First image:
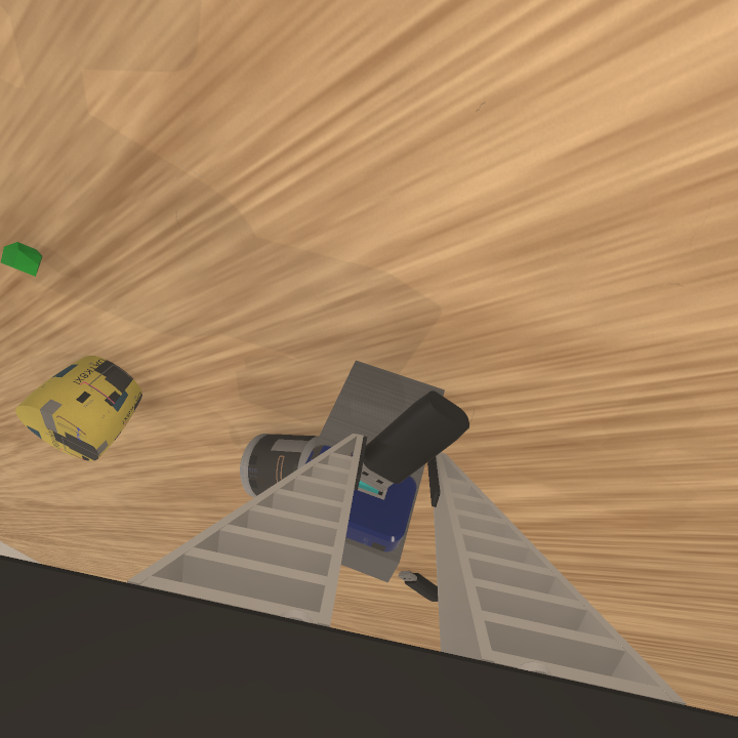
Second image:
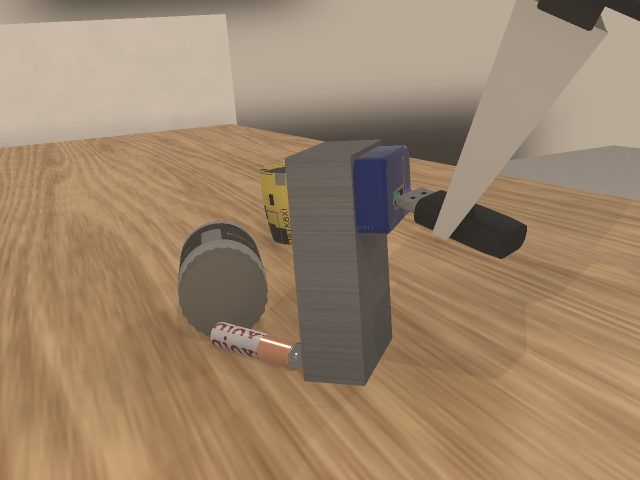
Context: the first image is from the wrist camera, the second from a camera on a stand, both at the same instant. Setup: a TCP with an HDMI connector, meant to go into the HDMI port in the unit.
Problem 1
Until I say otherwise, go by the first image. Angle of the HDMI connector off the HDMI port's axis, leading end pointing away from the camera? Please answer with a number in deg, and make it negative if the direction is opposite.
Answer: -15
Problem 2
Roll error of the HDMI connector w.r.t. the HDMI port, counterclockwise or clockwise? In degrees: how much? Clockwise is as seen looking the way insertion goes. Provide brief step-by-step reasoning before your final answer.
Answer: Across its leading end, its midline runs from (349, 469) to (381, 487)
Matched to the HDMI port, that would run from (349, 467) to (381, 489)
So it's rolled about 9° counterclockwise
Answer: counterclockwise, 9°
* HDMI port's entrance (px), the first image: (364, 483)
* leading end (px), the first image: (365, 478)
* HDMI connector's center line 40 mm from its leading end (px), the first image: (444, 413)
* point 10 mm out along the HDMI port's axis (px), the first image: (368, 469)
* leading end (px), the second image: (408, 197)
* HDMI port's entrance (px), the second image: (398, 197)
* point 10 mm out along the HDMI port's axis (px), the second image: (427, 197)
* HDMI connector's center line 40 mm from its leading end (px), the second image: (507, 239)
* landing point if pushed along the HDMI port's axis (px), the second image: (398, 197)
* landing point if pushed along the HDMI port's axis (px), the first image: (364, 482)
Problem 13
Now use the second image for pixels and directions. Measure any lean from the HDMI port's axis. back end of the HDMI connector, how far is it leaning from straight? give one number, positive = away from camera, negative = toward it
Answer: -23°
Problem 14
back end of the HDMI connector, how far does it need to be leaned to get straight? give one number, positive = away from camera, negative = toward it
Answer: +23°
